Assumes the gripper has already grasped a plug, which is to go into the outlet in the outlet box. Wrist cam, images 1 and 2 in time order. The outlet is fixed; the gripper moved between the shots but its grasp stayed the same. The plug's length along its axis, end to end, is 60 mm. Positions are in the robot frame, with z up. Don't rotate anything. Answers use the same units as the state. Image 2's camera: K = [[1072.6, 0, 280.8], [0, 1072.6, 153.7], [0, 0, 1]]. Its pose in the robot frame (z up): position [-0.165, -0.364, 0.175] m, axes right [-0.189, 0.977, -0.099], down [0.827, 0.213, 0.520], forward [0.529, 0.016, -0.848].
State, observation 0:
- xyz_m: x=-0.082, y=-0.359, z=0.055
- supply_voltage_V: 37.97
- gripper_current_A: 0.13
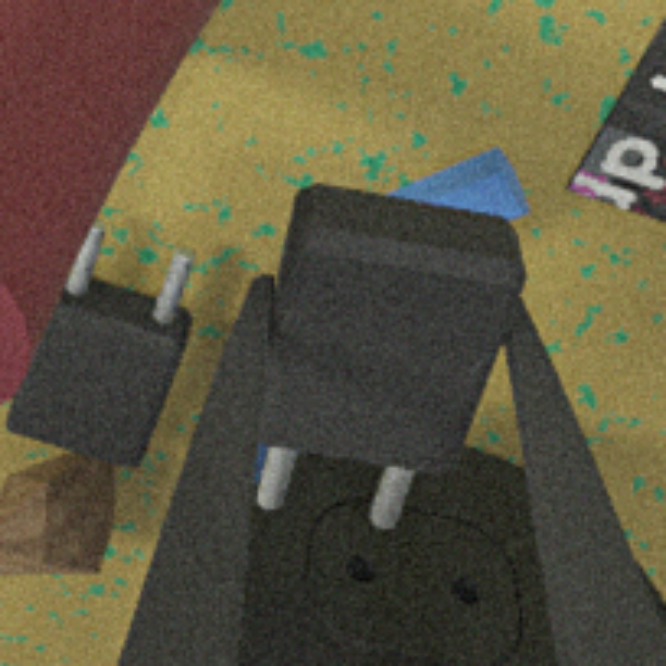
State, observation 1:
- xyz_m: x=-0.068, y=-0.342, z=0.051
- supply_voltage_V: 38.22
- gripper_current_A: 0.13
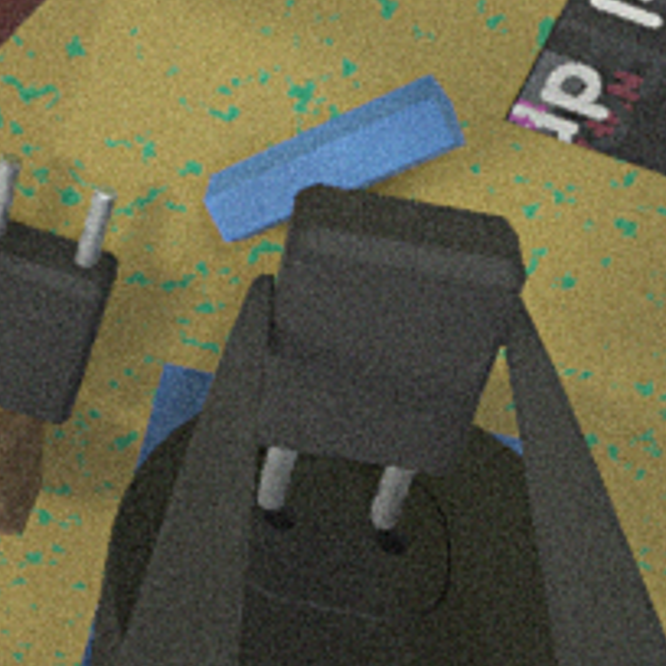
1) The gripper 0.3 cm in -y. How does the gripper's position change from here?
x=0.000, y=-0.003, z=0.000
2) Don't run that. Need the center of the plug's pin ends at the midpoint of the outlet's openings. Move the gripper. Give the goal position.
x=-0.066, y=-0.340, z=0.053
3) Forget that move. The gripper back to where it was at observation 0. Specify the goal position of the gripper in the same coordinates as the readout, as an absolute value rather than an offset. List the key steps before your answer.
Now at x=-0.068, y=-0.342, z=0.051
Move by x=-0.014, y=-0.017, z=0.004
x: -0.068 - 0.014 = -0.082
y: -0.342 - 0.017 = -0.359
z: 0.051 + 0.004 = 0.055
=> x=-0.082, y=-0.359, z=0.055
